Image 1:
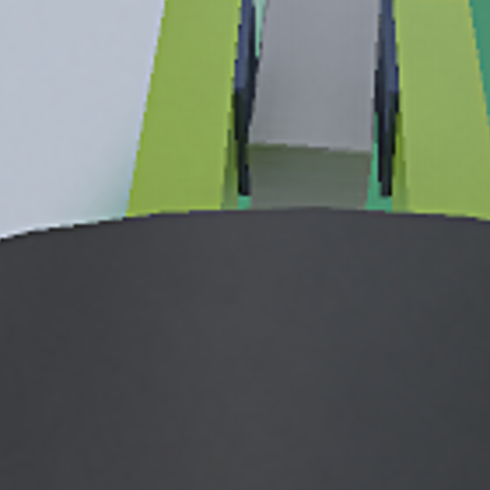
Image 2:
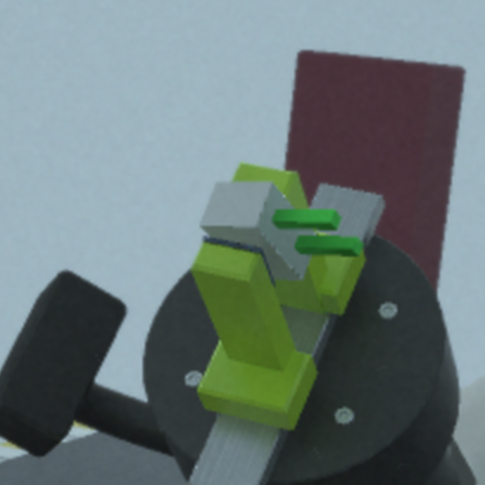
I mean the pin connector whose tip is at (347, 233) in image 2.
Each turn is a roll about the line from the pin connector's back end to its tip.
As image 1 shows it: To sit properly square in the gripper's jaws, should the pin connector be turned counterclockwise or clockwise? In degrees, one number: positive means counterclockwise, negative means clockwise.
4
